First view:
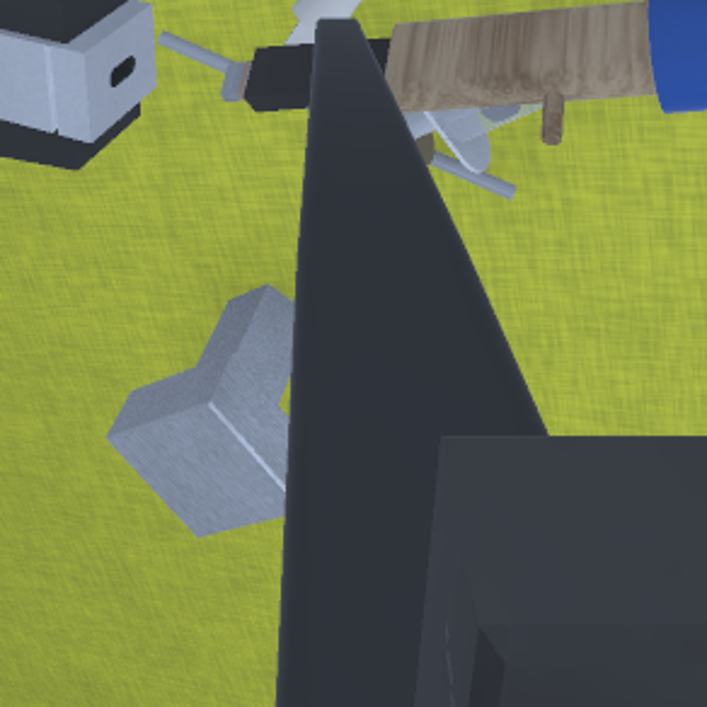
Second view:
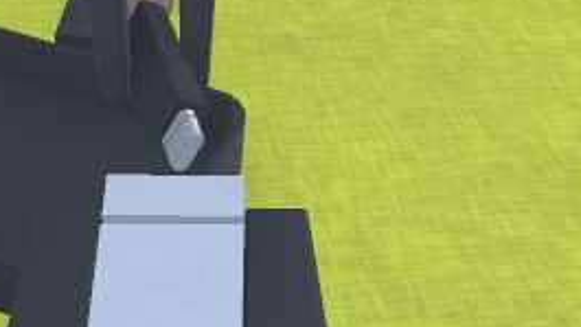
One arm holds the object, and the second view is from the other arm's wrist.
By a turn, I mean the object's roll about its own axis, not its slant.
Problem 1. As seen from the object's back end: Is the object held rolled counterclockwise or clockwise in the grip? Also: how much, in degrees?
31° counterclockwise

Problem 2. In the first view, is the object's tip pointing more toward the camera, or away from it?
away
